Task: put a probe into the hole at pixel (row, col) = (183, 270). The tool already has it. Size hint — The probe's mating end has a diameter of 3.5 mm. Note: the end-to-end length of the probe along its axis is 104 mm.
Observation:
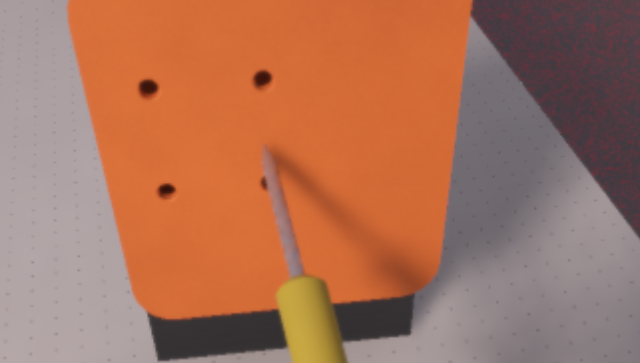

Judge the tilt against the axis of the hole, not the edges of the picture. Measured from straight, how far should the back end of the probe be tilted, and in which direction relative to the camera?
21°, toward the camera

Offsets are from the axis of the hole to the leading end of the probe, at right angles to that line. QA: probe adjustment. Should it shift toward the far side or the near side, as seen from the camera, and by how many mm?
Far side, 11 mm

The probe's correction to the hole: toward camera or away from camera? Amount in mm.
Away from camera, 11 mm.

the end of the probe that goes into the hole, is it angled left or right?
left

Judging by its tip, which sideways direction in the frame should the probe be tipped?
Right
